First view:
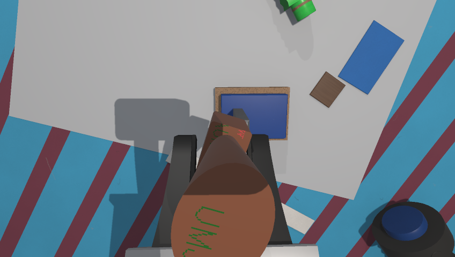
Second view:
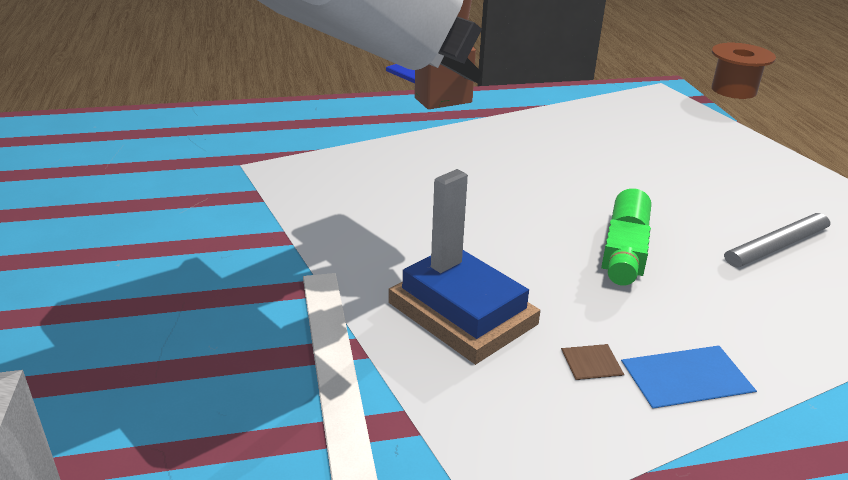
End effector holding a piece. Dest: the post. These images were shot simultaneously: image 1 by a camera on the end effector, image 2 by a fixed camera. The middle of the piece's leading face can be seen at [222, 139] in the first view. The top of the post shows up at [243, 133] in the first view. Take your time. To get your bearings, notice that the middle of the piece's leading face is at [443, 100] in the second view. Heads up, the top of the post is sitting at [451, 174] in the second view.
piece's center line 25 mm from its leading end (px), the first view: [222, 158]
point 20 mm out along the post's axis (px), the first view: [247, 143]
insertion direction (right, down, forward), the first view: [-0.03, -0.22, 0.98]
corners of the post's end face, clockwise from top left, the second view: [438, 176], [457, 168], [464, 172], [445, 180]
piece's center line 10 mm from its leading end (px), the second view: [444, 77]
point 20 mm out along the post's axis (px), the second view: [453, 132]
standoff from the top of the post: 29.6 mm
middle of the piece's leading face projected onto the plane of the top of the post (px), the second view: [440, 161]
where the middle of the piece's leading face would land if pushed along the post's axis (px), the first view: [222, 124]
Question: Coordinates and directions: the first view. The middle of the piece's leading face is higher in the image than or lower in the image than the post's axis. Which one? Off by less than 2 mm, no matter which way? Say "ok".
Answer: higher
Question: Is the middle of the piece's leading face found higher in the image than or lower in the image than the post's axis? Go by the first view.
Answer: higher
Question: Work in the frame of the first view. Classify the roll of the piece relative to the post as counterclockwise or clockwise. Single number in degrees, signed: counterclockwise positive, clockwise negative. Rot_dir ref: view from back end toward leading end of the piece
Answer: -18
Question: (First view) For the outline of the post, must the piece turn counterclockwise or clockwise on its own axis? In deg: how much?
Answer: counterclockwise, 18°
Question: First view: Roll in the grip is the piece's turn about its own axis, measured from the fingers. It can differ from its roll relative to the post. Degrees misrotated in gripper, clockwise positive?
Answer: +18°
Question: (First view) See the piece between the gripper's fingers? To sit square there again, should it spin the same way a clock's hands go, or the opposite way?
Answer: It should spin the opposite way to a clock's hands, by 18°.
